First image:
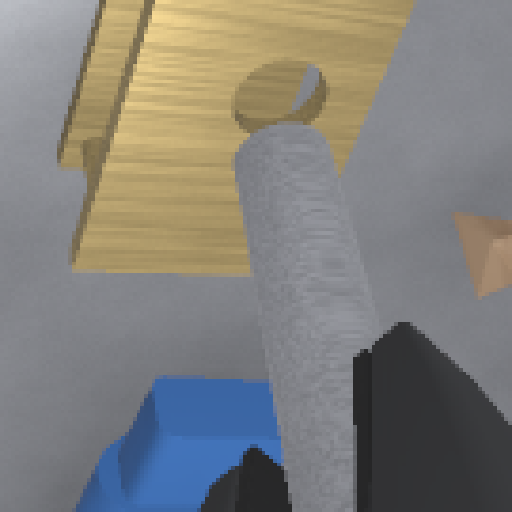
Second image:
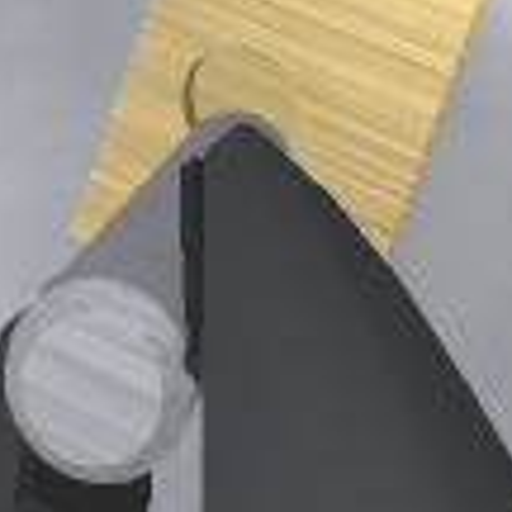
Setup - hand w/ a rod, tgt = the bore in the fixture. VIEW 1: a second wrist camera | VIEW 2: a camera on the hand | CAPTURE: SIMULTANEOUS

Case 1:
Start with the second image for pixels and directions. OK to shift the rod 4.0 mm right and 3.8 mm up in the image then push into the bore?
Not yet. That move goes the wrong way. Tilt the rod's back end 6 deg left and 3 deg down in the image, pivoting on its leading end. Move the rod 4.0 mm left and 3.8 mm up in the image. Then slide it straight in.
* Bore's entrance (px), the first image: (280, 99)
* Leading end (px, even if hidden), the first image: (280, 150)
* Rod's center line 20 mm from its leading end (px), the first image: (304, 258)
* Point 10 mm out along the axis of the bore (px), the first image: (297, 139)
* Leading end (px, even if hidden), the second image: (238, 167)
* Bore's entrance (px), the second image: (238, 104)
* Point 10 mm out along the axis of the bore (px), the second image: (218, 121)
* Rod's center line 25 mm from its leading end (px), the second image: (202, 221)
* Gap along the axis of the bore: 15.7 mm
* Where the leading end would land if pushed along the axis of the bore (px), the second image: (267, 135)
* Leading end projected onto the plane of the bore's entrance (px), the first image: (255, 85)
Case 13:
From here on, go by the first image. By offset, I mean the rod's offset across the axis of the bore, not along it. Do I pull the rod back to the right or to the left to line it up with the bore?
right
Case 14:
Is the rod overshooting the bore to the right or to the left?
left
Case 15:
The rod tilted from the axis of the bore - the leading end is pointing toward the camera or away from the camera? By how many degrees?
1 deg toward
